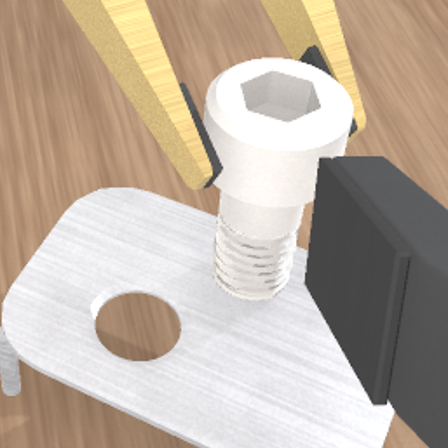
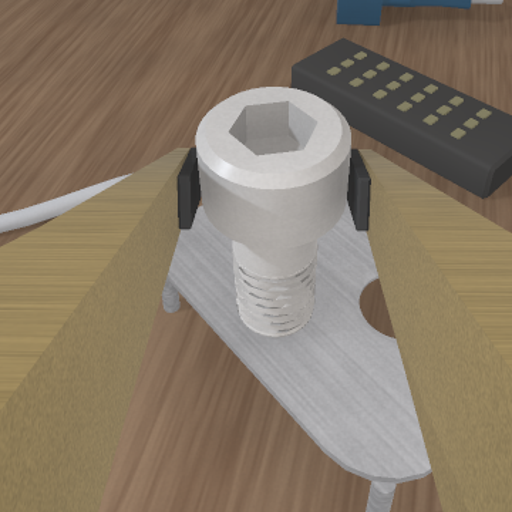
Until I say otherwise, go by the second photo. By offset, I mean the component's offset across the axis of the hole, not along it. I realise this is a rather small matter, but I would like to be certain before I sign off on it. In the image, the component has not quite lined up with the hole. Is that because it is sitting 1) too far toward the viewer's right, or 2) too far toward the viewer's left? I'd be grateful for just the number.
2
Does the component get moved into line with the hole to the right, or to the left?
right
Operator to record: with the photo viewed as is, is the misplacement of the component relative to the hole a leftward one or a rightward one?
Leftward
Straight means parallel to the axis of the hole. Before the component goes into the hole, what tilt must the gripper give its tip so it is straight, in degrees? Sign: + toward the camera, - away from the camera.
+2.6°
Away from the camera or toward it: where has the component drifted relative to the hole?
Toward it
